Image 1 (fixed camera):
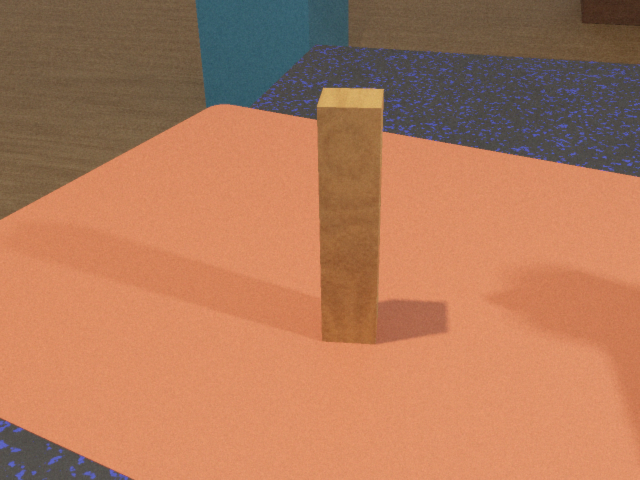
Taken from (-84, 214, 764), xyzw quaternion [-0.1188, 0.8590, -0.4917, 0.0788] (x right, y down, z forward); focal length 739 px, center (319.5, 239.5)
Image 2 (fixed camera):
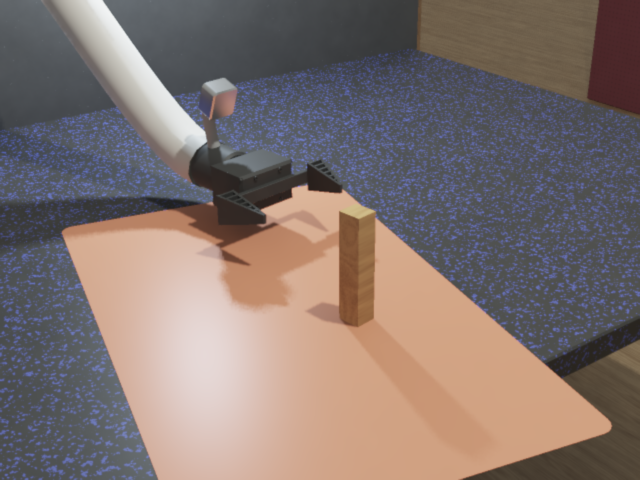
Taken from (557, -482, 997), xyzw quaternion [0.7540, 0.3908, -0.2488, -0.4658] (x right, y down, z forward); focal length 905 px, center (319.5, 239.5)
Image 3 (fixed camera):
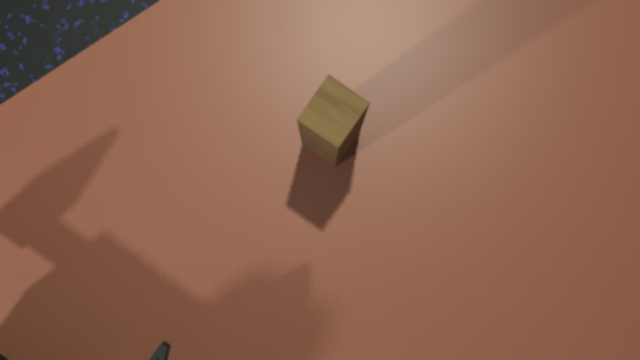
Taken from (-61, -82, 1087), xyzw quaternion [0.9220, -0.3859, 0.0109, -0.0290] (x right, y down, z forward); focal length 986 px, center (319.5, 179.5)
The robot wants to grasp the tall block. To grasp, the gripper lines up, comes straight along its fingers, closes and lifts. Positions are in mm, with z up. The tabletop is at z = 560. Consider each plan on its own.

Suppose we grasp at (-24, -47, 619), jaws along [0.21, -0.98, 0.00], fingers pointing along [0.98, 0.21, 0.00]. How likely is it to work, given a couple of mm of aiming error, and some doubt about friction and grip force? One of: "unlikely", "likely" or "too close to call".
likely

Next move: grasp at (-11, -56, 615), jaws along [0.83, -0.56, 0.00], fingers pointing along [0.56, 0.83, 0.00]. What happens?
A finger catches its edge, and pushes it aside.

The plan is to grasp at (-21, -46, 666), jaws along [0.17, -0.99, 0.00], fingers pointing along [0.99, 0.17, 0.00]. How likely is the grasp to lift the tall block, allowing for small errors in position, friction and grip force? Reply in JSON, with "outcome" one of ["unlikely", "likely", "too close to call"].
{"outcome": "likely"}
